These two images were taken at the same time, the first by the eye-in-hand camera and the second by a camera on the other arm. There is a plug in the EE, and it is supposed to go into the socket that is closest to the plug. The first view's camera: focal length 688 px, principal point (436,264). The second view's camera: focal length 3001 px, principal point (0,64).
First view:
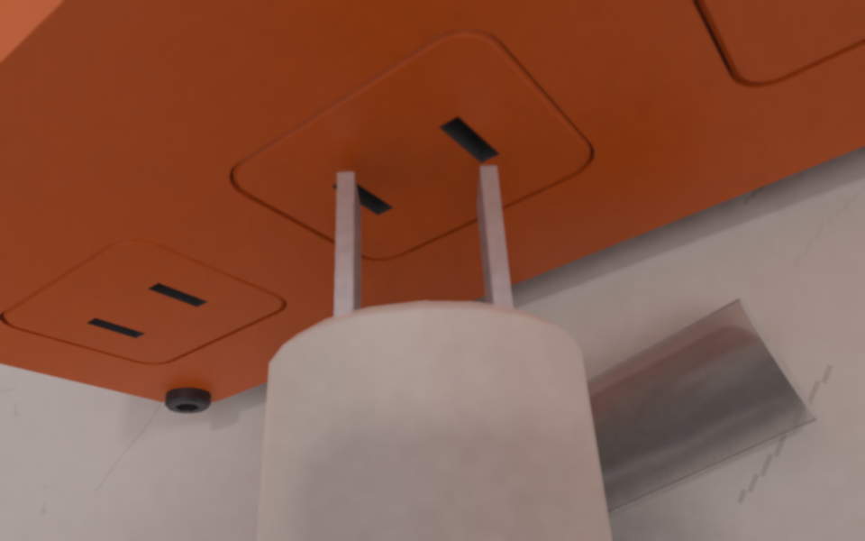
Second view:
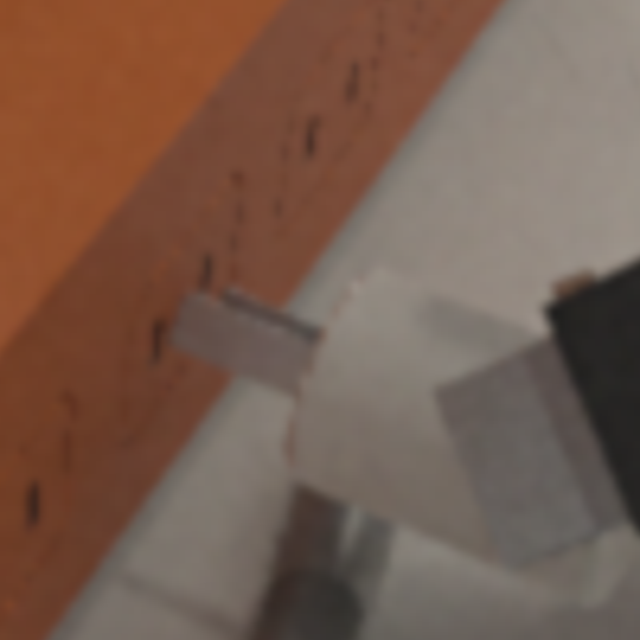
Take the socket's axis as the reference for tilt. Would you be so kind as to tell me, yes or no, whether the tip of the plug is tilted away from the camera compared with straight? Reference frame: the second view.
Yes
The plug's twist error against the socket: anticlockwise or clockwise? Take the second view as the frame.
The twist error is clockwise.
